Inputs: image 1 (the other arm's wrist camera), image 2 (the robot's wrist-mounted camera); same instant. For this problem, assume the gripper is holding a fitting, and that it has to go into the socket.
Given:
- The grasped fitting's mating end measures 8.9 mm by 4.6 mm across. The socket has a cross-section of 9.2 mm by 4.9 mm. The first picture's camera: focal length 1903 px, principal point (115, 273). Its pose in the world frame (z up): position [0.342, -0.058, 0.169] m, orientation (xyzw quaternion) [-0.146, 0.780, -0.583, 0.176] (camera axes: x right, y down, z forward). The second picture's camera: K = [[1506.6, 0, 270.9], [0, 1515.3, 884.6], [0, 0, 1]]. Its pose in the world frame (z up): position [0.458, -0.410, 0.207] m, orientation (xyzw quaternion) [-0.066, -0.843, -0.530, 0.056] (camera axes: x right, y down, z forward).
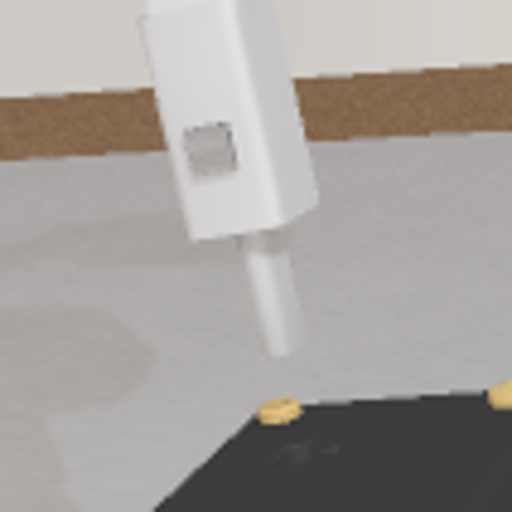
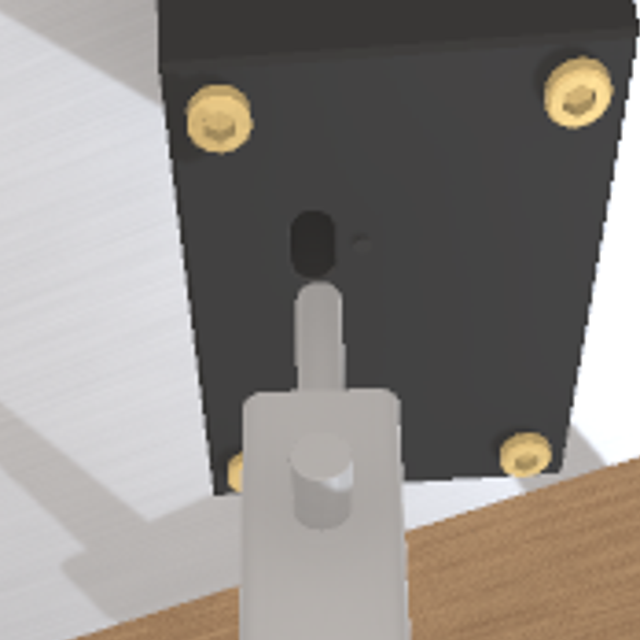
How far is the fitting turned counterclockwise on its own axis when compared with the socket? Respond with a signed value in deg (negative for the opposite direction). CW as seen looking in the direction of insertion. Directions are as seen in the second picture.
0

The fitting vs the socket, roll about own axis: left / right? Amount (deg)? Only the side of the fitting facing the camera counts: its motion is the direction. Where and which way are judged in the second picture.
0°

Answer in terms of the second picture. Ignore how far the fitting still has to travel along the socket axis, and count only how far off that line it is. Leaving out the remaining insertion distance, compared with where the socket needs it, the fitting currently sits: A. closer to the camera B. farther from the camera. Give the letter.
A

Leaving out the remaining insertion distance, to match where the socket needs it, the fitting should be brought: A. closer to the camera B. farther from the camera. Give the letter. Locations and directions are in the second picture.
B

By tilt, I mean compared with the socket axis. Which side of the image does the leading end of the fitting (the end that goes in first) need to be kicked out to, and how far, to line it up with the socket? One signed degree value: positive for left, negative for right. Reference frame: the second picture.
2°

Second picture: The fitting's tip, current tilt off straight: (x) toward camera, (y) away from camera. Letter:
y

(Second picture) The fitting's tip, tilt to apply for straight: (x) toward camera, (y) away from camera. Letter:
x

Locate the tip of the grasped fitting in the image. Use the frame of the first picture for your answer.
(285, 349)

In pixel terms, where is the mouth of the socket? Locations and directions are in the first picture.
(295, 454)

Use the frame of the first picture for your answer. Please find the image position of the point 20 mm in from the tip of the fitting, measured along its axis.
(252, 210)

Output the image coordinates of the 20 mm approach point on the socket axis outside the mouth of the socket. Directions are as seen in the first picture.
(266, 317)

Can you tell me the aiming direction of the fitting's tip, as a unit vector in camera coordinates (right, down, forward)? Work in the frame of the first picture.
[0.24, 0.96, 0.16]

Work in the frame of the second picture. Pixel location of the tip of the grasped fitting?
(319, 315)

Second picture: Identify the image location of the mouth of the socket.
(312, 246)

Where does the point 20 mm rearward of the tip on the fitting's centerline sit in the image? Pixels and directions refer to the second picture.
(321, 462)

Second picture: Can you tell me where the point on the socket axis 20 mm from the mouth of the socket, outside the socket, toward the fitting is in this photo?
(322, 385)

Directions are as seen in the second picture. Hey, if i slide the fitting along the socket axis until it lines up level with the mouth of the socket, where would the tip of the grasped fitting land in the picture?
(312, 218)

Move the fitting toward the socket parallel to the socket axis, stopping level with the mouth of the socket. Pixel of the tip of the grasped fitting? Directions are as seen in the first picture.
(305, 444)

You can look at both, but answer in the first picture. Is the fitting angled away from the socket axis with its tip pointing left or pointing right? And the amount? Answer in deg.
1° right
